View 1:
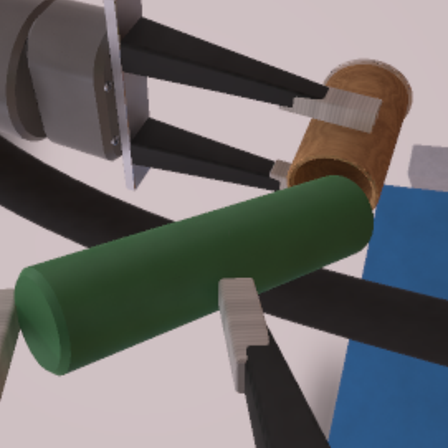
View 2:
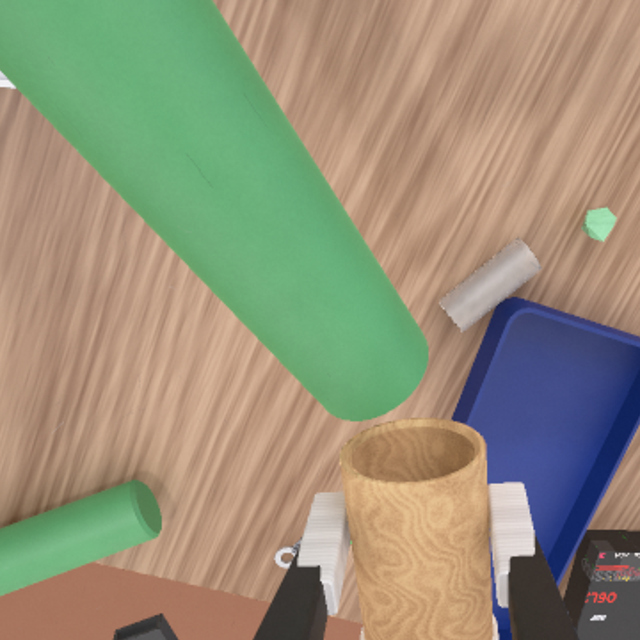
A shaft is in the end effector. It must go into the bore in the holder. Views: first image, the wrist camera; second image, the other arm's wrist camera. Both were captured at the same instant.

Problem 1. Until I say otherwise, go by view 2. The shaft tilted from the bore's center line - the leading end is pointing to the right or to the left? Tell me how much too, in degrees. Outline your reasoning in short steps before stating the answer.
Leading end at (374, 371)
50 mm back along its center line: (267, 235)
If it were straight, that would be at (352, 167)
The difference has a component of 83.7 px to the left
At about 4.66 px/mm, that's 83.7 / 4.66 = 18.0 mm
Its rear end leans asin(18.0 / 50) = 21° that way, so its leading end points to the right
Answer: right, 21°
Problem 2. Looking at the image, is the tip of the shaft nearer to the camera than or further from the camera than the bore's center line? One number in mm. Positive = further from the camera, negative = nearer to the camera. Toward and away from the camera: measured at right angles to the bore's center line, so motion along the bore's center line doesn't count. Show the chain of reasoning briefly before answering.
View 2: leading end at (374, 371), bore at (412, 447)
View 1: leading end at (341, 214), bore at (331, 189)
Let g be the gap along the axis, d the offset away from view 2's camera, and s the offset to the right in view 2
s ≈ -7.8 mm
In view 2 it looks 20.6 mm out along the axis: 0.89 g + 0.45 d + 0.01 s = 20.6
In view 1 it looks 6.9 mm across the axis (right is positive): 0.99 d + 0.17 s = 6.9
Solving: g = 19.0 mm, d = 8.3 mm
Answer: 8.3
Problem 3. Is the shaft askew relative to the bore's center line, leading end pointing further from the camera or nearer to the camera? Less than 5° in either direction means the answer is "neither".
further
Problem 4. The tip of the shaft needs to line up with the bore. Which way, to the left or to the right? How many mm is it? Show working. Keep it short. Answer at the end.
Leading end at (374, 371), bore at (412, 447)
Gap along the axis ≈ 19.0 mm
Pushed straight in, it lands at (382, 437)
Its miss has a component of 29.1 px to the left
Scale that way ≈ 3.75 px/mm
Offset = 29.1 / 3.75 = 7.8 mm
Answer: right, 7.8 mm
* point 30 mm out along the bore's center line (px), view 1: (311, 242)
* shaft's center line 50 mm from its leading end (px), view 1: (248, 247)
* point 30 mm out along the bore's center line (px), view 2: (402, 338)
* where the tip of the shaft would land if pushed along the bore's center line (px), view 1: (353, 180)
